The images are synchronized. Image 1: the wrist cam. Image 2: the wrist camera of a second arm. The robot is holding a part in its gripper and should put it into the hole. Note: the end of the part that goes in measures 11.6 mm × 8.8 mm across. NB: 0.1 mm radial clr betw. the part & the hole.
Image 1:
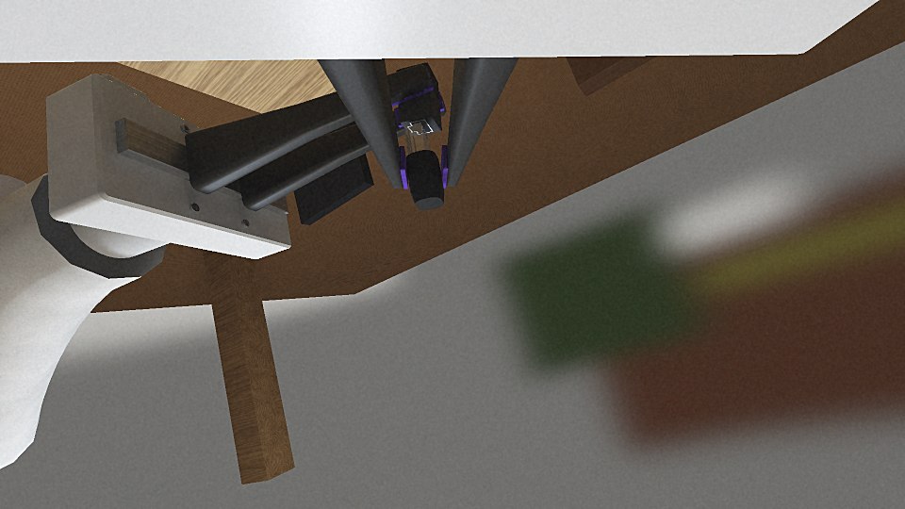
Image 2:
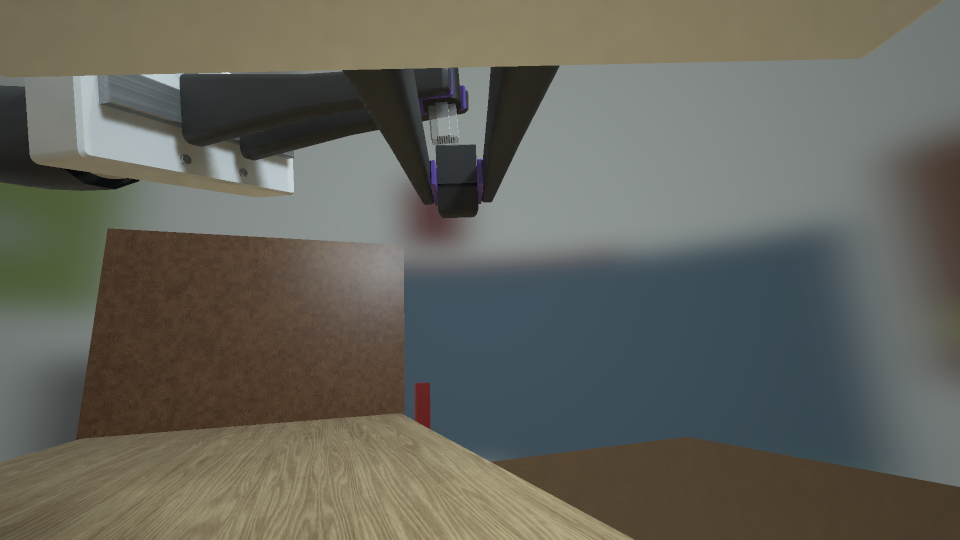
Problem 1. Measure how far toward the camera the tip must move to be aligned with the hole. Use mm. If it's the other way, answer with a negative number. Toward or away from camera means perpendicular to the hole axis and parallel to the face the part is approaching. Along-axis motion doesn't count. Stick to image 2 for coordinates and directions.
-0.7
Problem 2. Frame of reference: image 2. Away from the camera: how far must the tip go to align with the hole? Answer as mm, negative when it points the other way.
0.7
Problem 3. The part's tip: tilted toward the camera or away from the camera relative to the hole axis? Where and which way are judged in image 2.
toward
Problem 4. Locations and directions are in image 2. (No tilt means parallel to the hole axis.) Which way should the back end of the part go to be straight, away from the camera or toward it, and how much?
Toward the camera, 6 degrees.
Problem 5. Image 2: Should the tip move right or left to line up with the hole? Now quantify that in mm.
right, 4.3 mm
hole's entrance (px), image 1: [421, 127]
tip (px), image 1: [417, 130]
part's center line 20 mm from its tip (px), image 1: [423, 168]
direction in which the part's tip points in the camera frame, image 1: [-0.17, -0.96, 0.24]
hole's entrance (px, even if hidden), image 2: [455, 149]
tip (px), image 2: [445, 141]
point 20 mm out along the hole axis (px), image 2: [453, 103]
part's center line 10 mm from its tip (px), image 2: [443, 118]
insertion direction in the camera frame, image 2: [0.04, 1.00, 0.01]
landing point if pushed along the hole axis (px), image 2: [445, 149]
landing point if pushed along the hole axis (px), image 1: [416, 123]
